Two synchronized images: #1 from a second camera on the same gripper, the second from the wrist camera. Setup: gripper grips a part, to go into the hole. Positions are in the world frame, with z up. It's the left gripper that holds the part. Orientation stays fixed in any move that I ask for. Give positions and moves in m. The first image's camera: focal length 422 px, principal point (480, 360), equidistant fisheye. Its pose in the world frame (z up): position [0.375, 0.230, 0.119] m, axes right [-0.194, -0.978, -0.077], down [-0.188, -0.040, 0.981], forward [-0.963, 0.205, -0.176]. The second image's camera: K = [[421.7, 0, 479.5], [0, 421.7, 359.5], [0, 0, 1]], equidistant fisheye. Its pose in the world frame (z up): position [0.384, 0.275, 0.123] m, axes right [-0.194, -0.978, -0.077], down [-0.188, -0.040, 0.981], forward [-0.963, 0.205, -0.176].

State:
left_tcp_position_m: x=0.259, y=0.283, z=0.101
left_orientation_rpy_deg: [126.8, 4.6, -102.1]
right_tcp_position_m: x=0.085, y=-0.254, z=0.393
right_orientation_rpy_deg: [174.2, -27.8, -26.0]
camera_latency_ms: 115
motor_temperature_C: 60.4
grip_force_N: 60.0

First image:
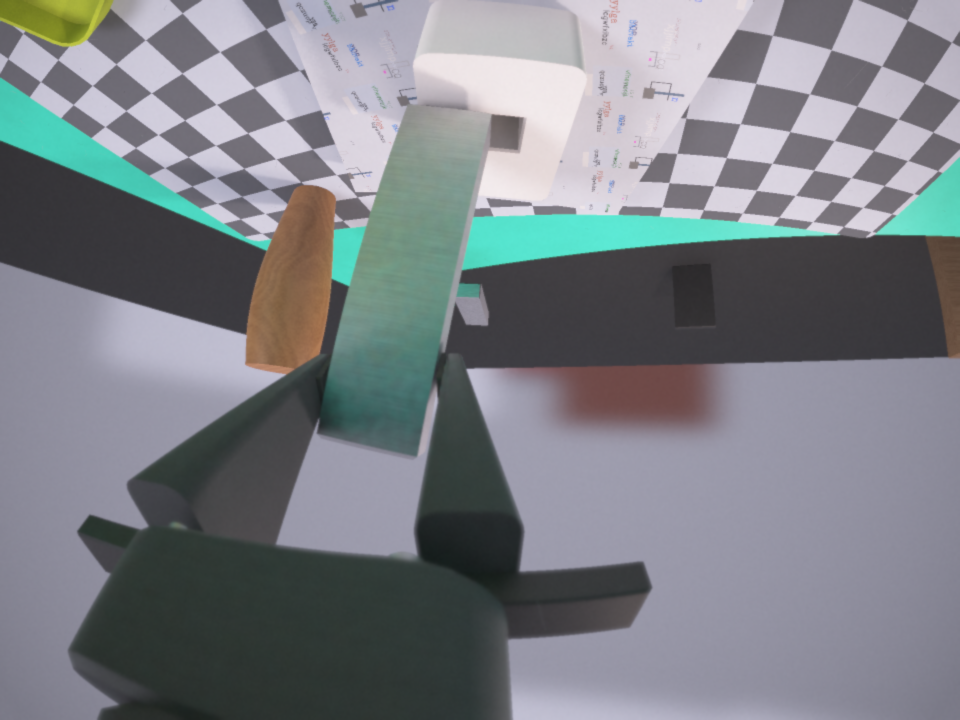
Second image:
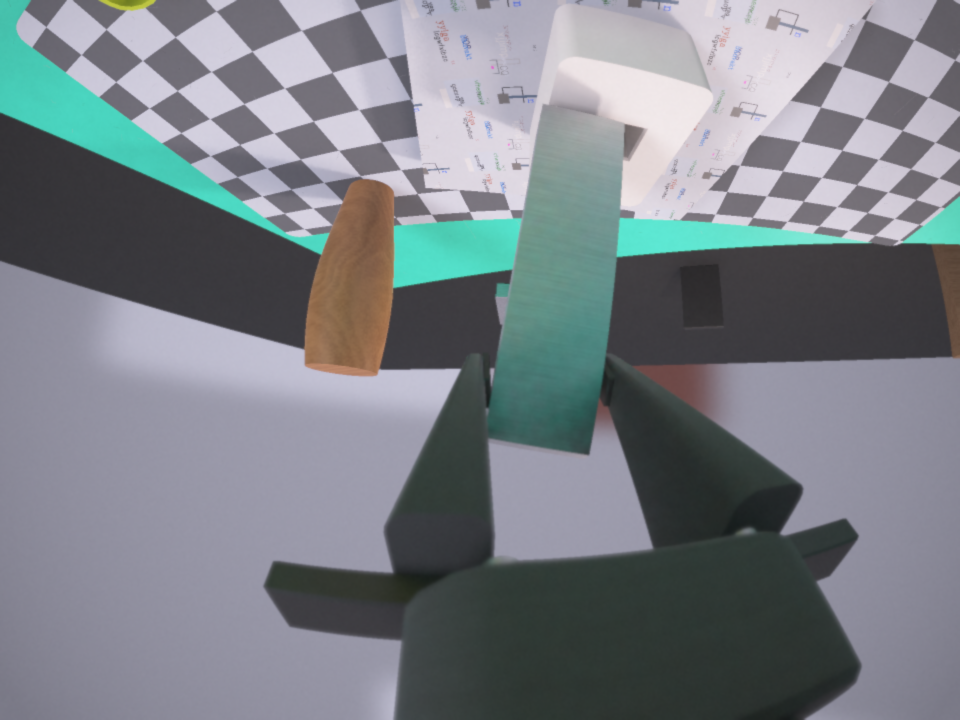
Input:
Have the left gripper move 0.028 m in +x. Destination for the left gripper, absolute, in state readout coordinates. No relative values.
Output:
x=0.287, y=0.283, z=0.101
